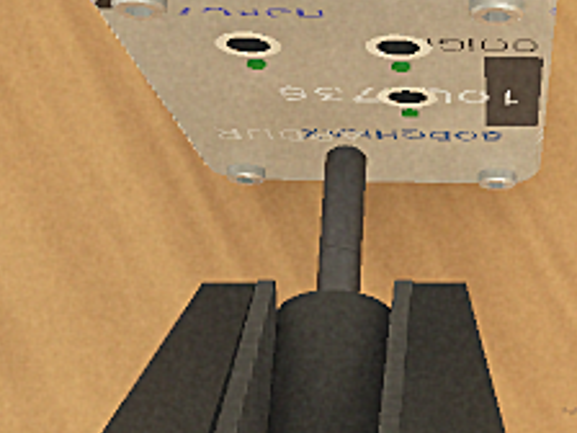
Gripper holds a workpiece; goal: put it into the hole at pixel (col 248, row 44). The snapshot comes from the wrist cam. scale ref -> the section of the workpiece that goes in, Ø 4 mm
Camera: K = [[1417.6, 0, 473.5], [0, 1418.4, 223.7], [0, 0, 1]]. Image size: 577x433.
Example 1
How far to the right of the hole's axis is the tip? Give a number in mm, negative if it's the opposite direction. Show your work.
Tip at [346, 153], hole at [248, 44]
Gap along the axis ≈ 10.7 mm
Pushed straight in, it lands at [351, 49]
Its miss has a component of 103.3 px to the right
Scale that way ≈ 10.19 px/mm
Offset = 103.3 / 10.19 = 10.1 mm
So: 10.1
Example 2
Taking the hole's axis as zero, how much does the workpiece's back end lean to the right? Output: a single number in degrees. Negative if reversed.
-1
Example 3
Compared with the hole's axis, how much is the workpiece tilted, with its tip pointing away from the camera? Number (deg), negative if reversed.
17
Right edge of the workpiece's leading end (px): [360, 154]
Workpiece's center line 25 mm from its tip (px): [332, 388]
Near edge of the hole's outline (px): [248, 36]
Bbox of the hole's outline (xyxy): [226, 36, 270, 52]
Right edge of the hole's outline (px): [270, 46]
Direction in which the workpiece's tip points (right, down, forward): [0.00, -0.86, 0.52]
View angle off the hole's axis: 69 degrees
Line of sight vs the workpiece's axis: 56 degrees
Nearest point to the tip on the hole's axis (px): [241, 148]
